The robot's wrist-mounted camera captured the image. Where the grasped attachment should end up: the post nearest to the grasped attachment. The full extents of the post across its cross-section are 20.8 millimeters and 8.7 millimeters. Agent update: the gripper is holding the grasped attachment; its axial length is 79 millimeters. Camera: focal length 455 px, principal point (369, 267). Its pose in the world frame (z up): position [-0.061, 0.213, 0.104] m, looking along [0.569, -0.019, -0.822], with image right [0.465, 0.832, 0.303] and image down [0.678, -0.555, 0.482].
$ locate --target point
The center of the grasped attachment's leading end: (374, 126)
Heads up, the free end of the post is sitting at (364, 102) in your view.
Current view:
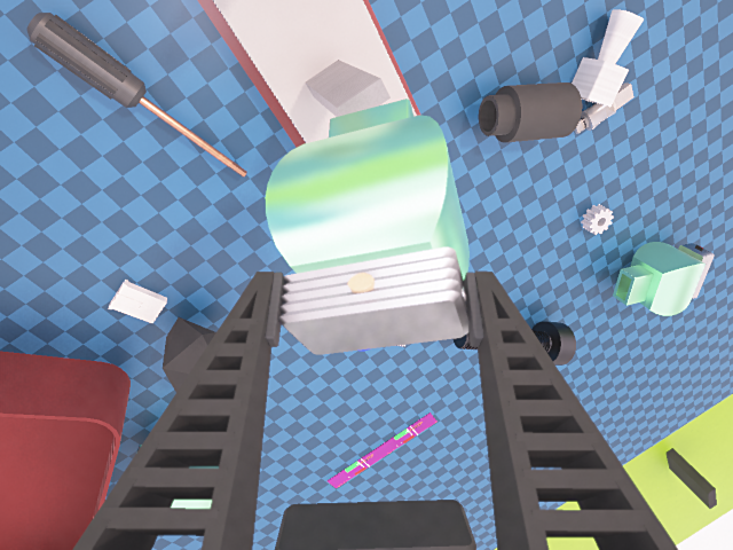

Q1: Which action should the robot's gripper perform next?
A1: Tilt the grasped attachment's back end 16° to the right and 26° toward the top of the picture, pivoting on its leading end. Turn it 8° anticlockwise, as seen from its back end. Shift the grasped attachment 3.9 mm to the right and 3.4 mm toward the top of the picture. Then push it straight on.

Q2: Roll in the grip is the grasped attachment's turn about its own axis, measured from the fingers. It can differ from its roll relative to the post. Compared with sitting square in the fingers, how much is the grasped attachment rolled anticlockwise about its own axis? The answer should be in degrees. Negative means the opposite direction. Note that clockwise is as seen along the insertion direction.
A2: 17

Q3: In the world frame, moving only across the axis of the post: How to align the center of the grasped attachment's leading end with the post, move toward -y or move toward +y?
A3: +y

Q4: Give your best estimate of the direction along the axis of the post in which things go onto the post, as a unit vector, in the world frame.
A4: [0.00, 0.00, -1.00]

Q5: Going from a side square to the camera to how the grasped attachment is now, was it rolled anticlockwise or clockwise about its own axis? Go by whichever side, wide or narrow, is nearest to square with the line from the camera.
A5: anticlockwise

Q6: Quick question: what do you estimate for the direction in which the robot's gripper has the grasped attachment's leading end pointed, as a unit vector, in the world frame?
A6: [-0.25, 0.46, -0.85]

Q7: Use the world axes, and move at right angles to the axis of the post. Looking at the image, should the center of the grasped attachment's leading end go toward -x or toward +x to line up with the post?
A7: -x
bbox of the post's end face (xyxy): [337, 78, 390, 126]
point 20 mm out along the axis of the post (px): (380, 113)
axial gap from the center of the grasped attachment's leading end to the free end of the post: 25.4 mm
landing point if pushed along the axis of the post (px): (355, 112)
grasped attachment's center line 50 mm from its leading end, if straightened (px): (434, 170)
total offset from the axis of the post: 5.1 mm
